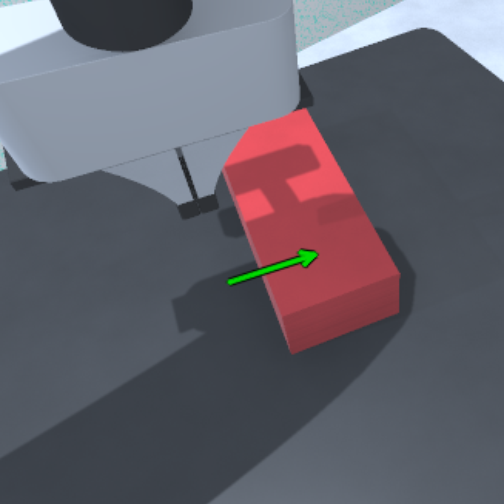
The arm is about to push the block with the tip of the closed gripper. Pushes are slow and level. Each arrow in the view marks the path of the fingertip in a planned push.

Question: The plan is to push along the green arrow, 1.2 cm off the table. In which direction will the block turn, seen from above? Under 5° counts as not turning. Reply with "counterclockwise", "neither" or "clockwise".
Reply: counterclockwise
